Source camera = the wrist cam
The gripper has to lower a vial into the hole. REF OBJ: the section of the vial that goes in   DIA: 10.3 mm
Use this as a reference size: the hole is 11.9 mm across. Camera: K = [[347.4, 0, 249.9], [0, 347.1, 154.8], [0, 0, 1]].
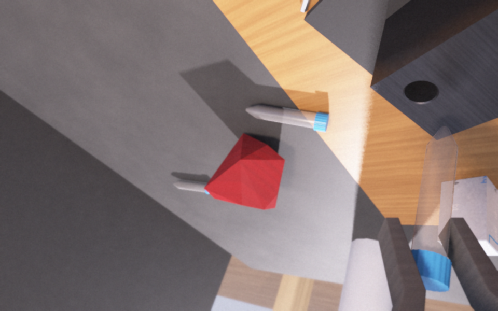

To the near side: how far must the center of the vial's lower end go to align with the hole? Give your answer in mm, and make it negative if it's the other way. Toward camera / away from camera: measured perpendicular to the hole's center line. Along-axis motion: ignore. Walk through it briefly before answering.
Tip at (444, 128), hole at (420, 92)
Gap along the axis ≈ 11.1 mm
Pushed straight in, it lands at (446, 106)
Its miss has a component of 13.7 px to the far side
Scale that way ≈ 1.79 px/mm
Offset = 13.7 / 1.79 = 7.7 mm
So: +7.7

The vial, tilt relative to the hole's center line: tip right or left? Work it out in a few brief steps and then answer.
Tip at (444, 128)
50 mm back along its center line: (429, 250)
If it were straight, that would be at (435, 250)
The difference has a component of 6.0 px left
At about 3.64 px/mm, that's 6.0 / 3.64 = 1.6 mm
Its rear end leans asin(1.6 / 50) = 2° that way, so its tip points right
So: Right
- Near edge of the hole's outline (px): (421, 81)
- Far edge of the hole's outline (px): (419, 103)
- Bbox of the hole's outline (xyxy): [404, 81, 437, 103]
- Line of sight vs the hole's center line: 45°
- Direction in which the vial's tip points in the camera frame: [0.36, -0.81, 0.46]
